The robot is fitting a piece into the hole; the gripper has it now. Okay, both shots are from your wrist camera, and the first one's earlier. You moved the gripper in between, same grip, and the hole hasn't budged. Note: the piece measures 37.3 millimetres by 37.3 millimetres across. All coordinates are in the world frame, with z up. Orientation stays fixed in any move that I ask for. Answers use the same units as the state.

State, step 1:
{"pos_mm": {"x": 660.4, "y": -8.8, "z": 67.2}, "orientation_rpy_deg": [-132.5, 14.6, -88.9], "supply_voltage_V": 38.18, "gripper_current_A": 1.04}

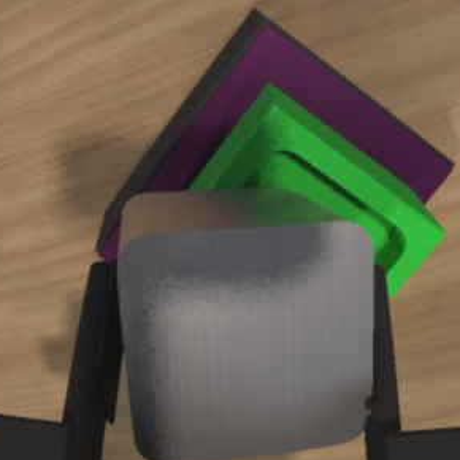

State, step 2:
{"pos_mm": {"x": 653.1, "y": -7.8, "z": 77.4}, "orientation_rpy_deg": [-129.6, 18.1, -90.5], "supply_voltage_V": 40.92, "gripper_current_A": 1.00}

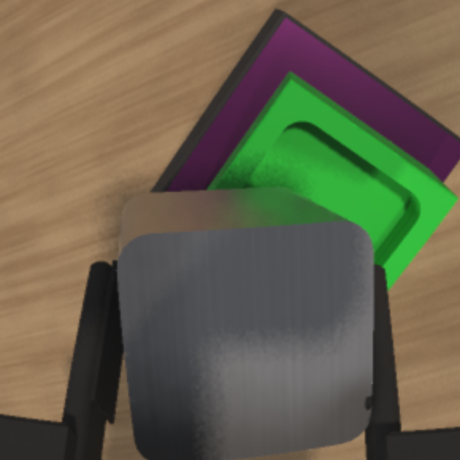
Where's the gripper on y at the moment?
-7.8
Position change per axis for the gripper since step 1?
{"x": -7.3, "y": 1.0, "z": 10.2}
